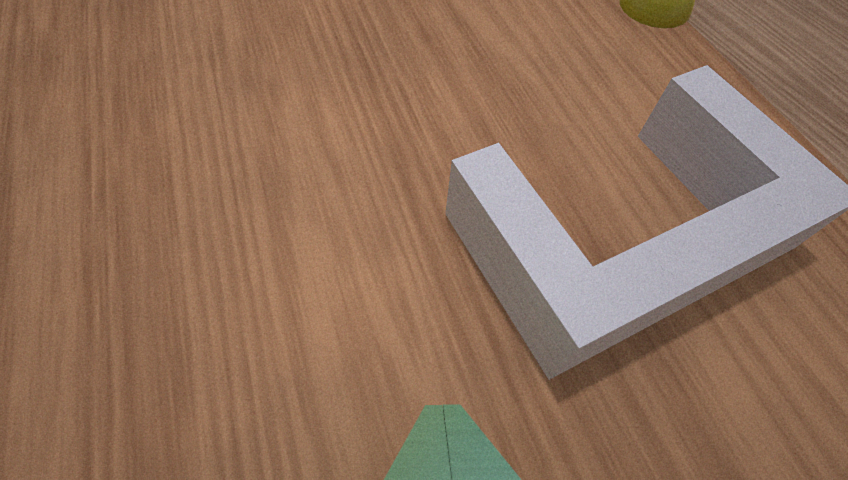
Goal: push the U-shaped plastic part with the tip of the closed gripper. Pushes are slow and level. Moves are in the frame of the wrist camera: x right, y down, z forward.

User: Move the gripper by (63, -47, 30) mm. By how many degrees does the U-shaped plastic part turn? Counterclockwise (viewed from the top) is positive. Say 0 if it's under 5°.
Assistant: 0

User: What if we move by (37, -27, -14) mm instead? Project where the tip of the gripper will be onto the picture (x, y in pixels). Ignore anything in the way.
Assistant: (586, 338)

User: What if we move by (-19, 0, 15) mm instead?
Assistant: (381, 406)

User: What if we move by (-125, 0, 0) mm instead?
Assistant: (3, 423)

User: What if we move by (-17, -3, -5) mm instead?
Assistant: (381, 418)
